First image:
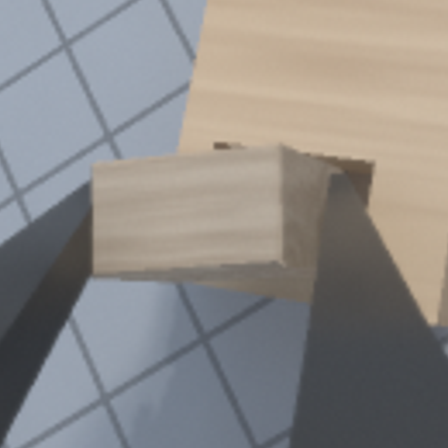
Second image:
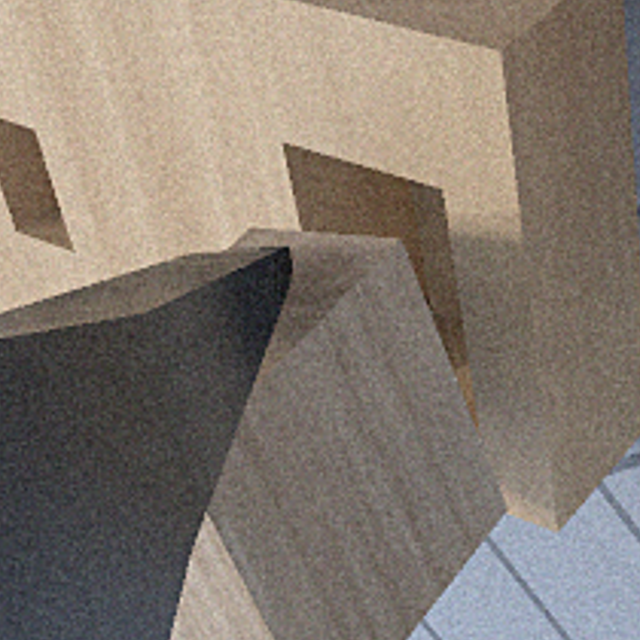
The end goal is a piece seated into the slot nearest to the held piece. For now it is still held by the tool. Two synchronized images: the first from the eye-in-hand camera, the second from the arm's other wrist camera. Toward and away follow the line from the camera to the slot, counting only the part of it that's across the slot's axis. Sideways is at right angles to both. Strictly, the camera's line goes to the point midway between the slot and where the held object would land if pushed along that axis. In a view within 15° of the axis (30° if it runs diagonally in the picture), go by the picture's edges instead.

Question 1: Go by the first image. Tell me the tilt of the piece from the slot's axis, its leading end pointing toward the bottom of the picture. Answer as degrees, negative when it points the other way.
-3

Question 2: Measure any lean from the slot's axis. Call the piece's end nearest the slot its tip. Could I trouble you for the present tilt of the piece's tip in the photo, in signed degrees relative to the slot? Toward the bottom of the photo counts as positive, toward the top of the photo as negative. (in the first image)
-3°

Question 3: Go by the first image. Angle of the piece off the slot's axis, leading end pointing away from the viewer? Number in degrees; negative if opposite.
-1

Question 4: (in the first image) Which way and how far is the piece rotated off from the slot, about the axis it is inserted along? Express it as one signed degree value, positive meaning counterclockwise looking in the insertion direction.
+12°

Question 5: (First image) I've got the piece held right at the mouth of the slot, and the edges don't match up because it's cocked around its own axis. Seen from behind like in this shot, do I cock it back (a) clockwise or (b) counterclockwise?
a

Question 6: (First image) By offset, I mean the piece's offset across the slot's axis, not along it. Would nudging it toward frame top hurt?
No

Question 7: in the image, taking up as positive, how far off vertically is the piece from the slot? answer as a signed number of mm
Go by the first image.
-5.5 mm
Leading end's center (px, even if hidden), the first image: (263, 227)
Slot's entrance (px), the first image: (284, 200)
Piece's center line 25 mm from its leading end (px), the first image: (192, 214)
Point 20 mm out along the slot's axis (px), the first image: (240, 182)
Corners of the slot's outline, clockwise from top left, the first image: (214, 141), (375, 161), (358, 264), (196, 238)
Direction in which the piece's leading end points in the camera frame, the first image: [0.28, 0.15, 0.95]
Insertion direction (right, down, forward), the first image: [0.24, 0.19, 0.95]
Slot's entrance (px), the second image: (386, 304)
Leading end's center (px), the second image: (387, 366)
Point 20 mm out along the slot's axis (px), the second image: (245, 433)
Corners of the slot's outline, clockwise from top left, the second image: (281, 141), (442, 189), (483, 455), (338, 400)
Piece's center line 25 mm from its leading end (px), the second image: (211, 559)
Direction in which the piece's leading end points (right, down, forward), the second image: [0.49, -0.61, 0.62]
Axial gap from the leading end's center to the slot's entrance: 7.4 mm
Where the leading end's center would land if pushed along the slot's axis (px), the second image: (435, 320)
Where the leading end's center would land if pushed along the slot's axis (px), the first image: (278, 232)

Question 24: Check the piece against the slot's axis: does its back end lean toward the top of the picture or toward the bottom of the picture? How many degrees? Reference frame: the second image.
Down, 3 degrees
